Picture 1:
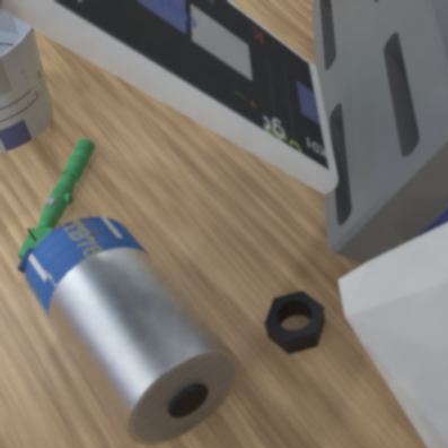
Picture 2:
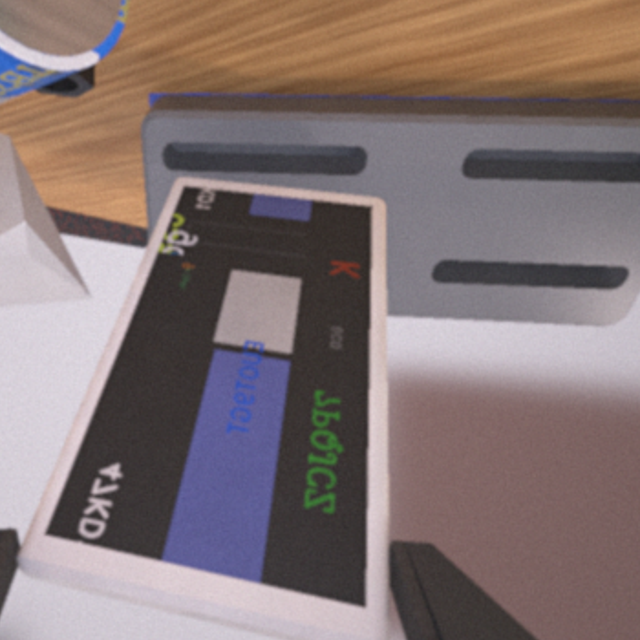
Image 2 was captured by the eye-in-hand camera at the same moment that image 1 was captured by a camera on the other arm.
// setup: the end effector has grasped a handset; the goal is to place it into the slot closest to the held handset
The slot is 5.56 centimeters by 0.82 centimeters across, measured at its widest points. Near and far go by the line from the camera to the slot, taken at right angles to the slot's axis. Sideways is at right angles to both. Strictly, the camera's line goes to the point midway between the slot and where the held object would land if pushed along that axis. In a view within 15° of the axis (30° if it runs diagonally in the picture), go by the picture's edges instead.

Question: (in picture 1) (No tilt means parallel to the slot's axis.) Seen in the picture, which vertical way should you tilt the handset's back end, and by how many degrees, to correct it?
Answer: Down, 6.6°
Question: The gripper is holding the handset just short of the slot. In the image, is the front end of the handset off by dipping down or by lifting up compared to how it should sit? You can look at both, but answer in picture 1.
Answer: down
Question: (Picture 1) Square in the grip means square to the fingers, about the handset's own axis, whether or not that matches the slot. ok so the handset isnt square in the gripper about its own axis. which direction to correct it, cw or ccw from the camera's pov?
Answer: cw
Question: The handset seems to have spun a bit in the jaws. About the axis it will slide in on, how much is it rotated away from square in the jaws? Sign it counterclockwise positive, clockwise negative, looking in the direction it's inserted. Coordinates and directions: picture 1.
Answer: 1.9°
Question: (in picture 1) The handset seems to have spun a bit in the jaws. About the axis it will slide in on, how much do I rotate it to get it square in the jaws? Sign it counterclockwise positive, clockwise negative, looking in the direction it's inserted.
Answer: -1.9°
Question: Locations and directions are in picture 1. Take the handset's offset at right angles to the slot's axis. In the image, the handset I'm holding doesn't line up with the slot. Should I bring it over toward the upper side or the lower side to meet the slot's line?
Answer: lower
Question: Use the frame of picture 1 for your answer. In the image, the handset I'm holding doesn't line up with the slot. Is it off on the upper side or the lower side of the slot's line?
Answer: upper
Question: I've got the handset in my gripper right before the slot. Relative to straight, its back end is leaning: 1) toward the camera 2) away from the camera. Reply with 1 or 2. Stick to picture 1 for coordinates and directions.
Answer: 1
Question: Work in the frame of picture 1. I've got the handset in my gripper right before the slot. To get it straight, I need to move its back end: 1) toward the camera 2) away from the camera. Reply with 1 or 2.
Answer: 2
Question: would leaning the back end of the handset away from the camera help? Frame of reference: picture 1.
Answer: yes
